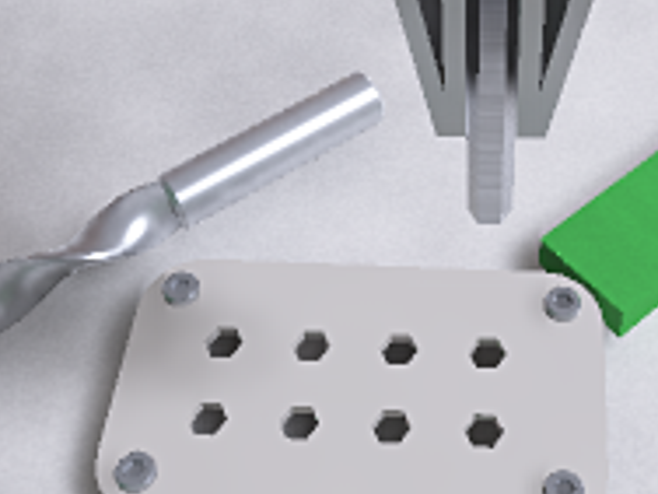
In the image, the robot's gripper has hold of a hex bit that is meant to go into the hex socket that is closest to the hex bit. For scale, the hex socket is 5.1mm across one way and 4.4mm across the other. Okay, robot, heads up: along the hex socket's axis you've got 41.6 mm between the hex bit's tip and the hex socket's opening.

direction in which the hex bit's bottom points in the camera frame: [0.00, 0.69, 0.73]
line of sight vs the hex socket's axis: 27°
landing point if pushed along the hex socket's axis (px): [486, 407]
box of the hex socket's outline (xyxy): [464, 414, 503, 447]
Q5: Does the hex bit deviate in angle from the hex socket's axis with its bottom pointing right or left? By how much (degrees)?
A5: 0°
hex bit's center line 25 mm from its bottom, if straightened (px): [492, 35]
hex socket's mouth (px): [483, 430]
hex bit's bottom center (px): [489, 209]
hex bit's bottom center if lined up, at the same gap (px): [486, 234]
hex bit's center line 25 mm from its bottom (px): [492, 35]
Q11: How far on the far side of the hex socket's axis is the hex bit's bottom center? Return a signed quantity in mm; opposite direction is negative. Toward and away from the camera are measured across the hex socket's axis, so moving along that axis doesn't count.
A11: 3.1
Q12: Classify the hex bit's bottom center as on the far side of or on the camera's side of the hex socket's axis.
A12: far side
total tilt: 0°
